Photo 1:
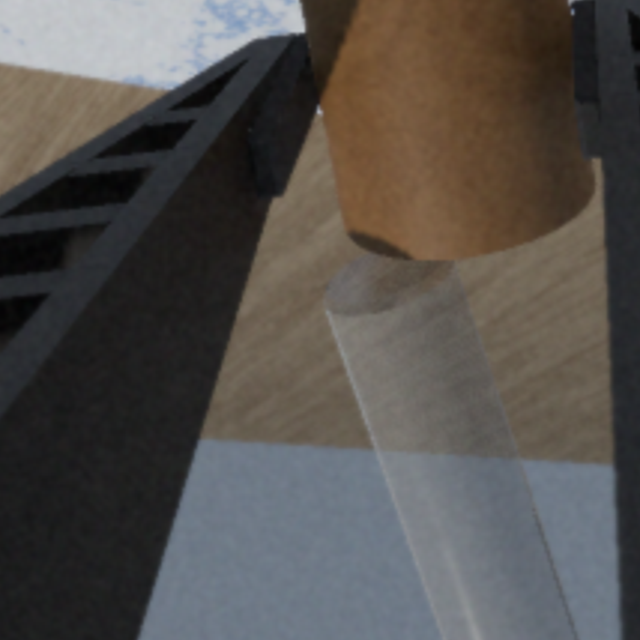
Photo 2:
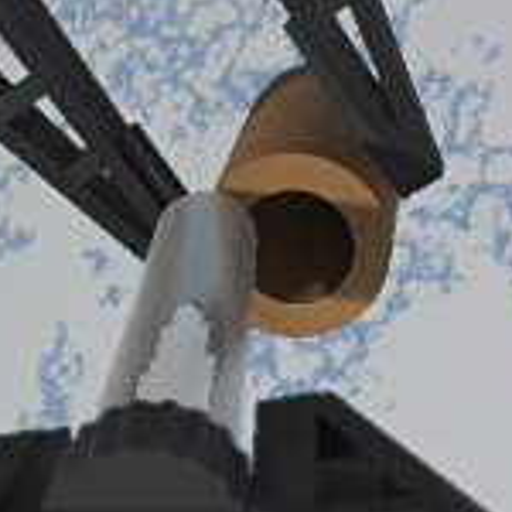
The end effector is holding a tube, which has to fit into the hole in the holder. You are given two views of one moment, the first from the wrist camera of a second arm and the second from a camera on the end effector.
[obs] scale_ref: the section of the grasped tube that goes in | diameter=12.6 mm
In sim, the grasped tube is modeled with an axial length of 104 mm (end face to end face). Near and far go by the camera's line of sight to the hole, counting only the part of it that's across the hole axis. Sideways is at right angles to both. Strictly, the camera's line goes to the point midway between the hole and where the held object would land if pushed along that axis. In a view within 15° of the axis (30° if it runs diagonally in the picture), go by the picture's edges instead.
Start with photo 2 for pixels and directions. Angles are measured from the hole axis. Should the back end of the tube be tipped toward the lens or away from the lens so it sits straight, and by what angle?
Away from the lens, 7.9°
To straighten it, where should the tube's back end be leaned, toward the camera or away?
It should be leaned away from the camera.
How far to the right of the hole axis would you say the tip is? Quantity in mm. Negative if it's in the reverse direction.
-11
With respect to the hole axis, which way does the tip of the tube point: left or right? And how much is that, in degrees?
left, 3.1 degrees
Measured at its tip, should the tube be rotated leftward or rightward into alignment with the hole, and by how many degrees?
Rightward, 3.1°
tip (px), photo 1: [385, 270]
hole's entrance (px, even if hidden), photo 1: [469, 199]
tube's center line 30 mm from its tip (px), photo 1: [479, 543]
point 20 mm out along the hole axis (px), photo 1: [499, 381]
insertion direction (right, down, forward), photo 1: [-0.14, -0.95, -0.29]
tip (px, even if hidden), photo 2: [206, 239]
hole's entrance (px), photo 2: [294, 247]
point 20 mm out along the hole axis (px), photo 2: [278, 303]
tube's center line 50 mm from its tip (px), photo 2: [184, 347]
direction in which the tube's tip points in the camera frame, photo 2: [-0.03, -0.27, 0.96]
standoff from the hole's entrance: 3 mm
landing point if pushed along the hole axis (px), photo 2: [209, 232]
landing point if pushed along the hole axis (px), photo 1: [380, 245]
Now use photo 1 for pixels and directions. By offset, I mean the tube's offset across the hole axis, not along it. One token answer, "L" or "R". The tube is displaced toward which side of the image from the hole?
L
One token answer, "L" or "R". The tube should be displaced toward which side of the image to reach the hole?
R
